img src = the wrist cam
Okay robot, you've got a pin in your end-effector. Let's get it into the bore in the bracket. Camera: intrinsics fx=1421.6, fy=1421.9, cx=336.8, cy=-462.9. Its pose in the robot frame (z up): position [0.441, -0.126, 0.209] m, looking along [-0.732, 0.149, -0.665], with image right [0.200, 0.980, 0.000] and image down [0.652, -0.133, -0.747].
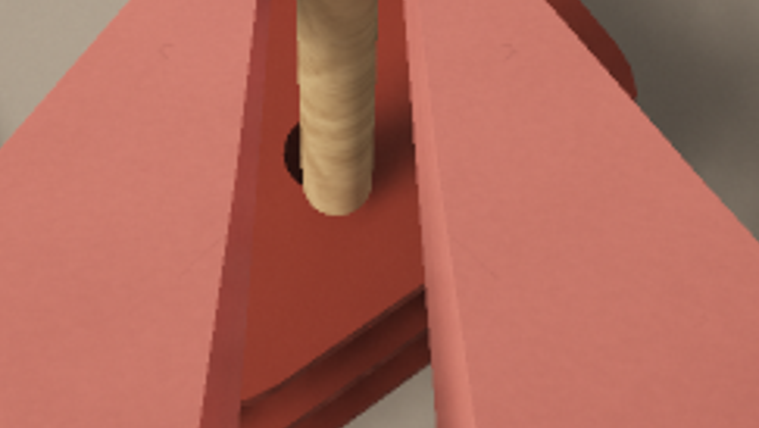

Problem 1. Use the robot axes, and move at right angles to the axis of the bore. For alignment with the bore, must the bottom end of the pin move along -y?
Yes
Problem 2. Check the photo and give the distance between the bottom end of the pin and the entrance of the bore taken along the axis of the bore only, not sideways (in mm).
1.4 mm
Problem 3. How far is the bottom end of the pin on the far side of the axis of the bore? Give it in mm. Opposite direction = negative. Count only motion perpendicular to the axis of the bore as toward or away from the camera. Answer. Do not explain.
-4.2
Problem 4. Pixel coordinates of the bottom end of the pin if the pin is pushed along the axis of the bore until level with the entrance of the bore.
[337, 185]
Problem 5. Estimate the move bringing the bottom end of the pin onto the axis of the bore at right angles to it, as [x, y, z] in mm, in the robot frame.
[-4.5, -1.1, 0.0]
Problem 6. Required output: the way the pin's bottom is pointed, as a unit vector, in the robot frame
[0.00, 0.00, -1.00]
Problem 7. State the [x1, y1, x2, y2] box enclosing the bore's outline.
[283, 114, 360, 190]
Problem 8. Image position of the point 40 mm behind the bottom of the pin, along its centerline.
[337, 11]
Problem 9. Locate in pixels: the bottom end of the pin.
[337, 180]
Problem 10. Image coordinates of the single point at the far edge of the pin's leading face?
[336, 146]
